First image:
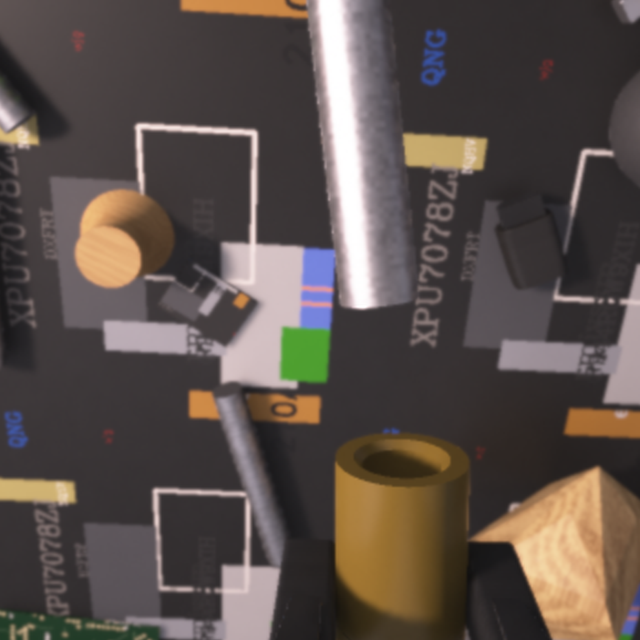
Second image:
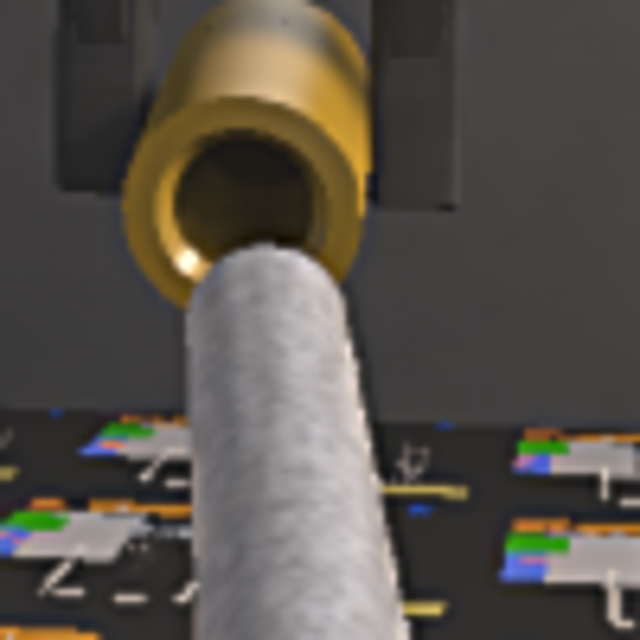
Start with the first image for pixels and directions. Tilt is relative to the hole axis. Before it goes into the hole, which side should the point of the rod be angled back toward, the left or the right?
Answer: It should be angled back toward the left.

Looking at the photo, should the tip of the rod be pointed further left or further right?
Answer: It should be pointed further left.

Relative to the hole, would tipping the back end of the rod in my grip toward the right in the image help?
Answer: Yes

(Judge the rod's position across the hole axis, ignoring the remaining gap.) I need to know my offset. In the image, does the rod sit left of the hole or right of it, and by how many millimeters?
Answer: Left of it, 4 mm

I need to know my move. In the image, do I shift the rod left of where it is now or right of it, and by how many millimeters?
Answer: Right of it, 4 mm

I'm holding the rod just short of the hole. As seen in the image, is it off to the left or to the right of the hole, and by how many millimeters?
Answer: To the left, 4 mm
